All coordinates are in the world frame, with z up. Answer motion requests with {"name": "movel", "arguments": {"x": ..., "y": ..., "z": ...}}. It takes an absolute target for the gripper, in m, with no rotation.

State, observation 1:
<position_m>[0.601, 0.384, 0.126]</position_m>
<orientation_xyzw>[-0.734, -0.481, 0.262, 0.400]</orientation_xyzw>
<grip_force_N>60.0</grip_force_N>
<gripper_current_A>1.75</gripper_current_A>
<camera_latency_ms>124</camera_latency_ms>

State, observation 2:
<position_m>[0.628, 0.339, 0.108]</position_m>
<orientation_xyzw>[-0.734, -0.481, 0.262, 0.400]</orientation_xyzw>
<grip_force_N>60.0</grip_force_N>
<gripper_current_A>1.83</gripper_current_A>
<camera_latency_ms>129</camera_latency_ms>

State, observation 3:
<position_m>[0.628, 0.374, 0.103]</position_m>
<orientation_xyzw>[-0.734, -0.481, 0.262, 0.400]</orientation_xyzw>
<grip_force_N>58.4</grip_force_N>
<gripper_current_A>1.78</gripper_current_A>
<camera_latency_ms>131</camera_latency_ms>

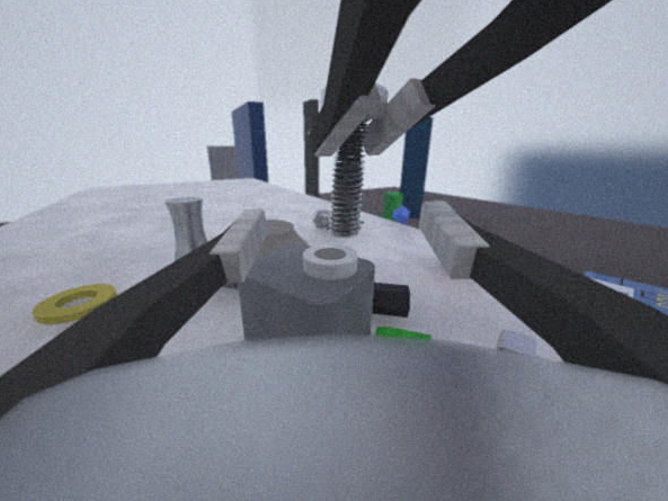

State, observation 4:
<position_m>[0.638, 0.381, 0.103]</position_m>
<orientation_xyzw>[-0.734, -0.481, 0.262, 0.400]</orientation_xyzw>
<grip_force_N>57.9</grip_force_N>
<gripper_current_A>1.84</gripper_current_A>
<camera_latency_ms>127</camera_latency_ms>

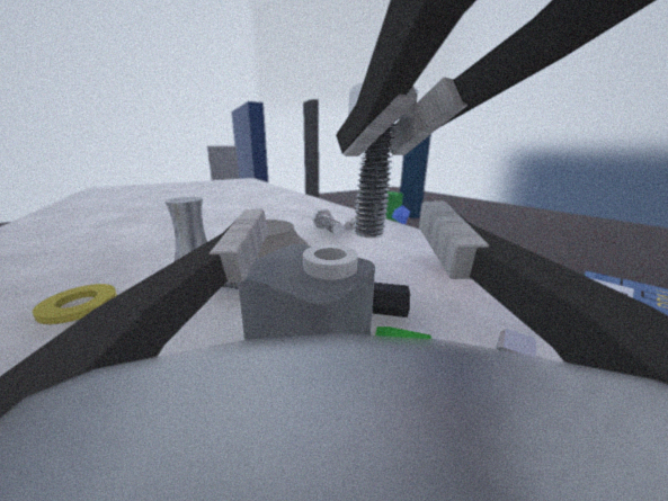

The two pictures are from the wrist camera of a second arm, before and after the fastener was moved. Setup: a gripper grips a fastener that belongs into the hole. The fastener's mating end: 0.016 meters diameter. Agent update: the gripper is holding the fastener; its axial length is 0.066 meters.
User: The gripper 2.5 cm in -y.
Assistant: {"name": "movel", "arguments": {"x": 0.638, "y": 0.356, "z": 0.103}}
